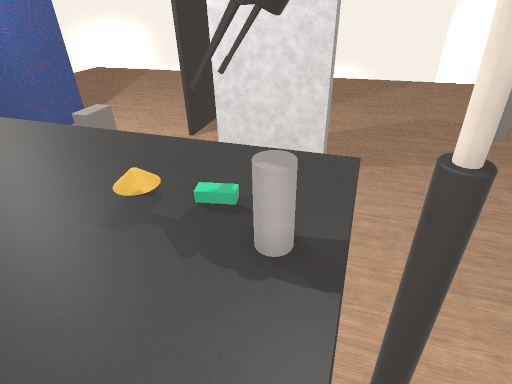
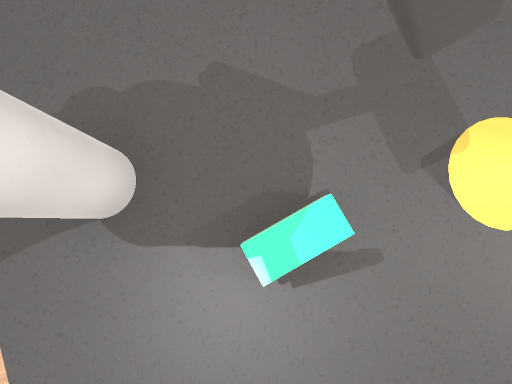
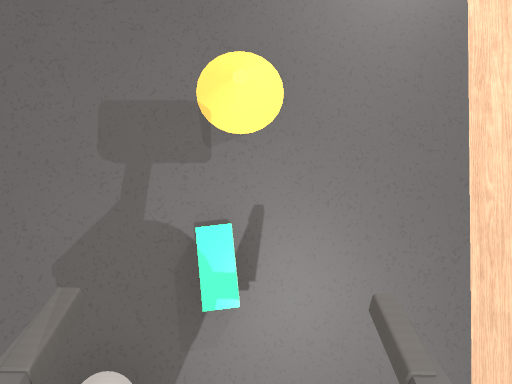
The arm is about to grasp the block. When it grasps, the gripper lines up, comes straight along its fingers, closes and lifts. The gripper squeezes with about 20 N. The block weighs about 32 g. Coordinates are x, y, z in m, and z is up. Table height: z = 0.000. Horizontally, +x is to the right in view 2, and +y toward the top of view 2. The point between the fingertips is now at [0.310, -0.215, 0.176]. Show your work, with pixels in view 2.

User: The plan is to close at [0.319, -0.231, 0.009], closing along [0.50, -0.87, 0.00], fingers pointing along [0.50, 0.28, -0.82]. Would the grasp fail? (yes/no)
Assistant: Open fingertips: [290, 224] and [361, 345]
Their height above the table: 0.009 m
Way in: a finger hits the block at [272, 226].
Answer: yes
